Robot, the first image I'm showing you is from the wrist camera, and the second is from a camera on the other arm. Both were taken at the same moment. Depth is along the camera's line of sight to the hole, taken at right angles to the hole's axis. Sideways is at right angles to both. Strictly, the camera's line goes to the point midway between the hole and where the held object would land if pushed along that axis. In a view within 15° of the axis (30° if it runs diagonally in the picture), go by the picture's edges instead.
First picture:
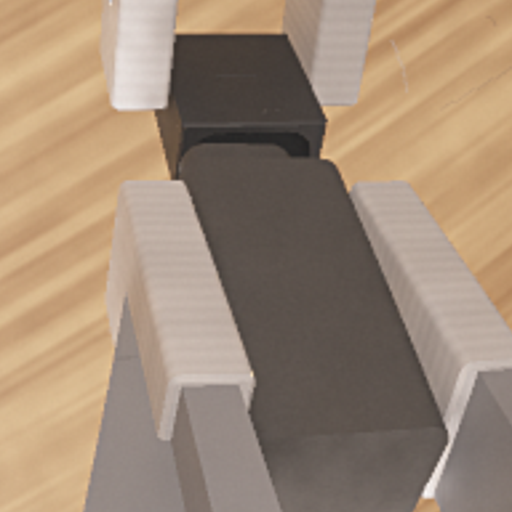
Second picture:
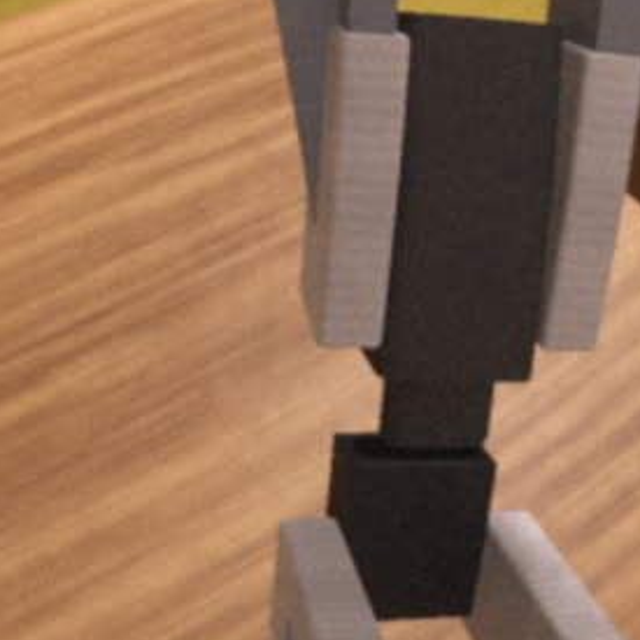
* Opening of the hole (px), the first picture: [250, 157]
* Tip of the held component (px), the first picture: [234, 161]
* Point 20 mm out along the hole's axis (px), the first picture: [284, 255]
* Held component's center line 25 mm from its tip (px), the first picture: [274, 288]
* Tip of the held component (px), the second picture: [432, 439]
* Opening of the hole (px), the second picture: [414, 446]
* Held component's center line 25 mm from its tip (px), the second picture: [452, 255]
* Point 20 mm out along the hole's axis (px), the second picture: [429, 300]
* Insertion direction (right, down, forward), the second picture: [-0.01, 0.97, 0.26]
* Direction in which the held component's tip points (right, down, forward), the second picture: [-0.01, 0.97, 0.26]
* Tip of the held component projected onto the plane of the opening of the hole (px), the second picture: [432, 445]
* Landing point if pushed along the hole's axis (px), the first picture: [233, 157]
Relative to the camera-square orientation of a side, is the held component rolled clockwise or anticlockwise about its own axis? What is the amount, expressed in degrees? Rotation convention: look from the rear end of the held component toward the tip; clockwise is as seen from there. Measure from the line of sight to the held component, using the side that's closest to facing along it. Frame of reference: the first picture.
24° clockwise
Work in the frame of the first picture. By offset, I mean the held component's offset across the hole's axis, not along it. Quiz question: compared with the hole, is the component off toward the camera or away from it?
Toward it
